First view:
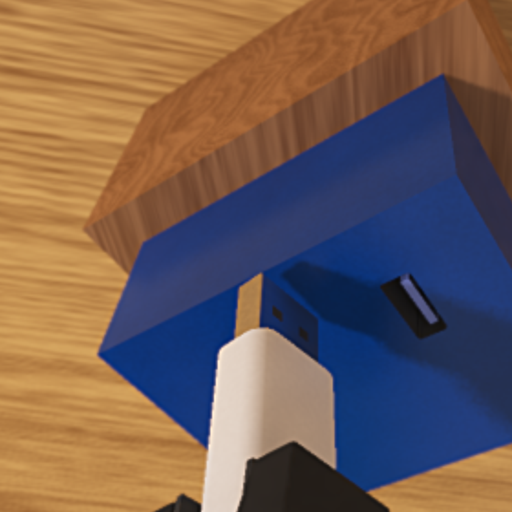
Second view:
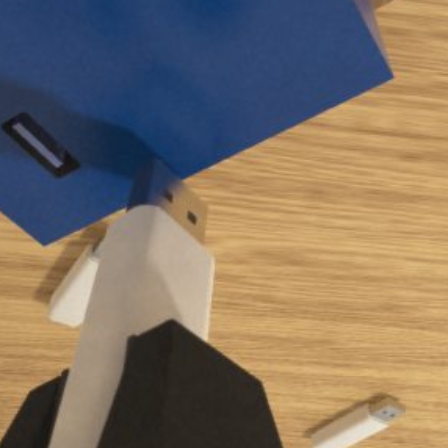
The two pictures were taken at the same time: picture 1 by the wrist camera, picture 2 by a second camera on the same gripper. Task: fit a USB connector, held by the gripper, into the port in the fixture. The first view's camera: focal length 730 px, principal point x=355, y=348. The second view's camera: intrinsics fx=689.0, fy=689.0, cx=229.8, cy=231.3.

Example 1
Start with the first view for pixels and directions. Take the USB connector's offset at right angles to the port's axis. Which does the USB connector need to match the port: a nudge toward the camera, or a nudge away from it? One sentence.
It needs a nudge away from the camera.

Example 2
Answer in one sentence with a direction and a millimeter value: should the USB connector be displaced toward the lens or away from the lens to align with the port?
It should be displaced 3.5 mm away from the lens.

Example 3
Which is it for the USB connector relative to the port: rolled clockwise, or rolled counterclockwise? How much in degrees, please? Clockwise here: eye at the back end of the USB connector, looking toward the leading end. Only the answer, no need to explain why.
7° counterclockwise

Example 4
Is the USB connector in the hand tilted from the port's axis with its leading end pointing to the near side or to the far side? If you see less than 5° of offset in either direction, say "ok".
ok

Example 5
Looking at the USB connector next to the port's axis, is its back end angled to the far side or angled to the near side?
Far side

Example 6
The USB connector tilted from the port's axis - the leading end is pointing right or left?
Left

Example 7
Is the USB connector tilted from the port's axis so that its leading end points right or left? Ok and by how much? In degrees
5° left
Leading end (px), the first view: x=279, y=303
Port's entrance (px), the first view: x=414, y=307
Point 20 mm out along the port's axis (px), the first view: x=418, y=405
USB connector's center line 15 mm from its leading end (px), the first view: x=276, y=383
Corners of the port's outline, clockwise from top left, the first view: x=378, y=285, x=409, y=271, x=449, y=328, x=419, y=340
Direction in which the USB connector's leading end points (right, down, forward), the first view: [-0.05, -0.73, 0.68]
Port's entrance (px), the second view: x=41, y=146
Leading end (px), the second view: x=173, y=188
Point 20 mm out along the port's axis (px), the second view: x=16, y=245
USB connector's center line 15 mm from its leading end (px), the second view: x=160, y=259
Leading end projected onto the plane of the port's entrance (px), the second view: x=174, y=166
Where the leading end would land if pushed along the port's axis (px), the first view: x=282, y=281
